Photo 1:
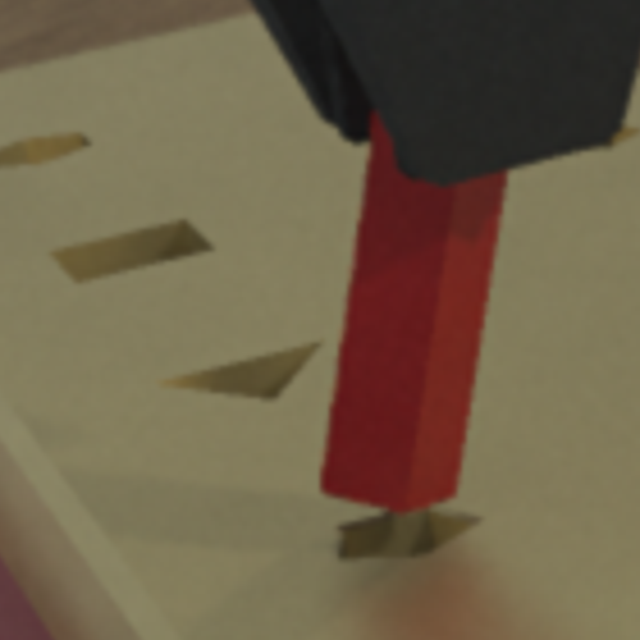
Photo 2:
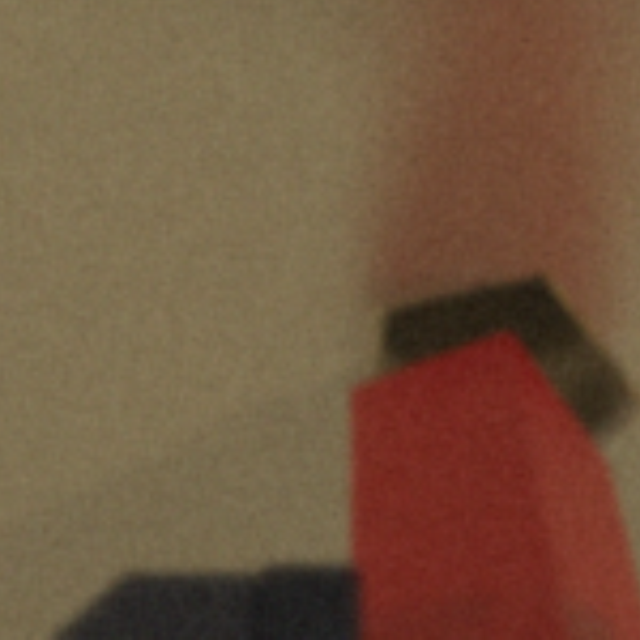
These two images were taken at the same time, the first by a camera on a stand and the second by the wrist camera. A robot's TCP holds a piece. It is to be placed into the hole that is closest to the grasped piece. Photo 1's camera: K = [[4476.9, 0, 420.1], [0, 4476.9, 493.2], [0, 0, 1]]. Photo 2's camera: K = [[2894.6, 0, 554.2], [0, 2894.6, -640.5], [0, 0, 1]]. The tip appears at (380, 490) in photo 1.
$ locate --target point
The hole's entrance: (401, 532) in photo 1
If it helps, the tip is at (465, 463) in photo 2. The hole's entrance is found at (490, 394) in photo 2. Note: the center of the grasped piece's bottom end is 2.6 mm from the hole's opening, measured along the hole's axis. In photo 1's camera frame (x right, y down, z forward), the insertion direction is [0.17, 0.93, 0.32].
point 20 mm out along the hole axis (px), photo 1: (340, 210)
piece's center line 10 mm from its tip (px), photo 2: (484, 605)
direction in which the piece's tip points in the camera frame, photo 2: [-0.08, -0.02, 1.00]
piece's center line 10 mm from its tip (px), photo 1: (405, 329)
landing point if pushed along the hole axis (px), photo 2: (468, 408)
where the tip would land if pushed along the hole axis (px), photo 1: (388, 531)
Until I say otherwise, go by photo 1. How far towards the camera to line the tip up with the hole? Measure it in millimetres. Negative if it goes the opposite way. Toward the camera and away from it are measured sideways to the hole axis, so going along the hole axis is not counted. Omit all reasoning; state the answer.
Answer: 1
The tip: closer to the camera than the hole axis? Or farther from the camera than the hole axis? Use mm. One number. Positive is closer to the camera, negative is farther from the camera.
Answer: -1
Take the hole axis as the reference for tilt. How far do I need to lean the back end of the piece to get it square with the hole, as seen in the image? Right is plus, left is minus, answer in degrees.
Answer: -19°
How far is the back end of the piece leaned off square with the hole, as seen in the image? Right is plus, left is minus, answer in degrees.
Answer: 19°
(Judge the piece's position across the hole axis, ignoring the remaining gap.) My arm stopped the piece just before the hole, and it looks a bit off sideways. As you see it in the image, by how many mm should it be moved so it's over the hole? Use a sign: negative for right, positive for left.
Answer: -1 mm
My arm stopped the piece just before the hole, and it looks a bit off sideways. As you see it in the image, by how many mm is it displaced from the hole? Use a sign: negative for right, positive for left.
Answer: +1 mm
